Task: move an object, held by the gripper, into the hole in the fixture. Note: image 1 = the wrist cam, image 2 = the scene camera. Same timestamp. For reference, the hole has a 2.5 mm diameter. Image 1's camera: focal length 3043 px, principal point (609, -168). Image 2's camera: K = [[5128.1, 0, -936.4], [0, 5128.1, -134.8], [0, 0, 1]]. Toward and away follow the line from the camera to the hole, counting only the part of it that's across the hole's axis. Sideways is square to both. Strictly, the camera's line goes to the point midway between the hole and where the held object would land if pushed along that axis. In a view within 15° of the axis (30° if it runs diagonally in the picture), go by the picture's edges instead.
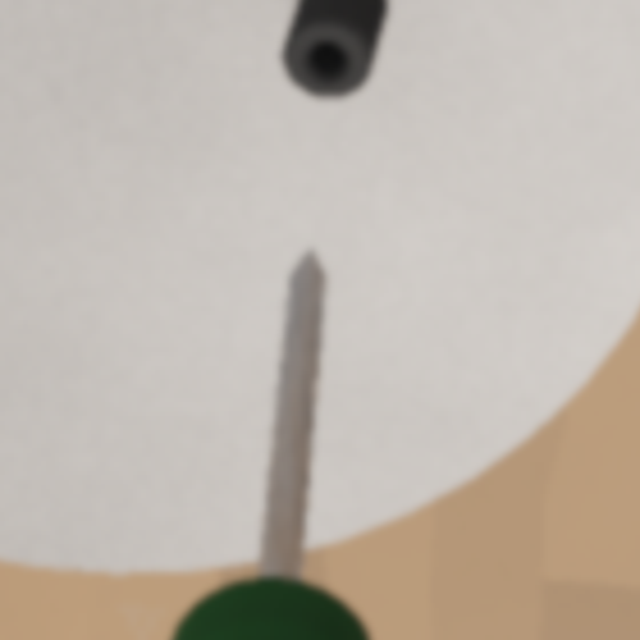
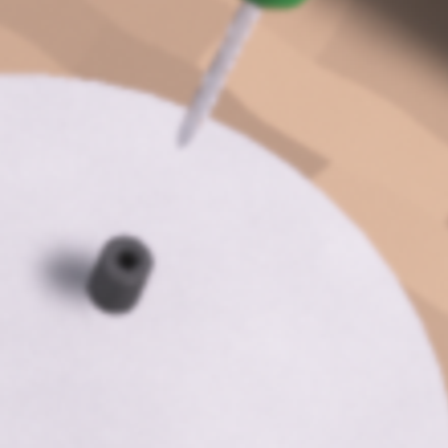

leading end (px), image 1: (310, 250)
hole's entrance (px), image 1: (326, 60)
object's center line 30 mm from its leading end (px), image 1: (279, 580)
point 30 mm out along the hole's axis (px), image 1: (252, 306)
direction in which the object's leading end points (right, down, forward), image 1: [-0.04, -0.40, 0.92]
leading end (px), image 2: (179, 148)
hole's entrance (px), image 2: (127, 258)
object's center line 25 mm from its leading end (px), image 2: (240, 26)
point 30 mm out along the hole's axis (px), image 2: (178, 135)
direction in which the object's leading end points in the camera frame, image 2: [-0.06, 0.54, 0.84]
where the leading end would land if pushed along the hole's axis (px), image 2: (139, 243)
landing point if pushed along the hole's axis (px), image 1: (362, 65)
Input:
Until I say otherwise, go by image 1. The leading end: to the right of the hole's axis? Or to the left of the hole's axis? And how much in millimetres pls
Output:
right, 2.3 mm
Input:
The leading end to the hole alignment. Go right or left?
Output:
left
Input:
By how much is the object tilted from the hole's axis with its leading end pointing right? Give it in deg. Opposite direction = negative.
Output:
-5
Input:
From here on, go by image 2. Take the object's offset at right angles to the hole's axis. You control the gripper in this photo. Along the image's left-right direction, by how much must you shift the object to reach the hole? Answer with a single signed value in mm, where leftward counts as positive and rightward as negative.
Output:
+0.6 mm
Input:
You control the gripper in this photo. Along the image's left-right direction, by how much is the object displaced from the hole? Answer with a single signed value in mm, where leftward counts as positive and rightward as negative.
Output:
-0.6 mm
